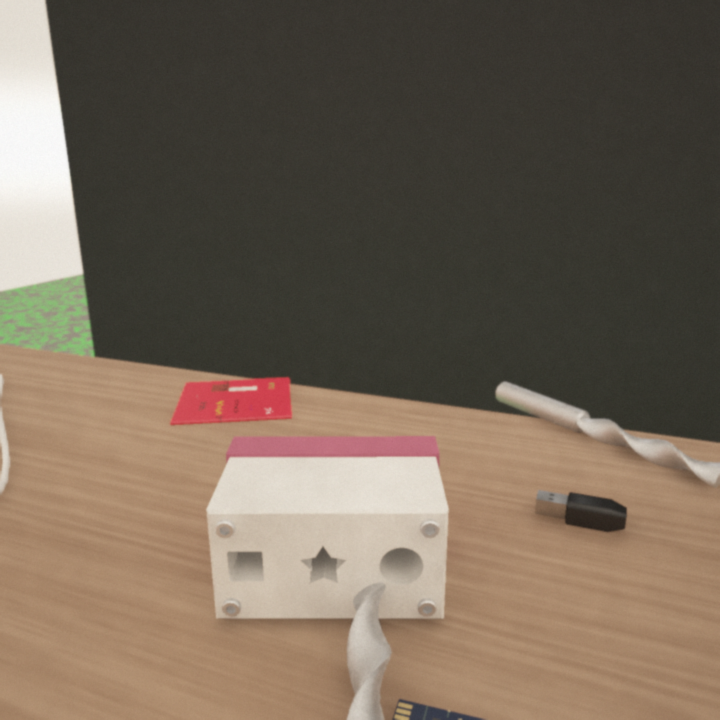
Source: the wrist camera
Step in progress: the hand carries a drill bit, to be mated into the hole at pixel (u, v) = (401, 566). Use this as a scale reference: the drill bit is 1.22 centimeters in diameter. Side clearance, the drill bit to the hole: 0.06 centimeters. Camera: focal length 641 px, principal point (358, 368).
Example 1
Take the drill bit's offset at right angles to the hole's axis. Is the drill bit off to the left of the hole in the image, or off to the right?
It's off to the left.

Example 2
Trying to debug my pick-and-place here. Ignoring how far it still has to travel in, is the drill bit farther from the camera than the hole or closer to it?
Farther

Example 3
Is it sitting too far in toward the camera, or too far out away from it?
Too far out away from it

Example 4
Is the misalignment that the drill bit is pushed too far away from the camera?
Yes
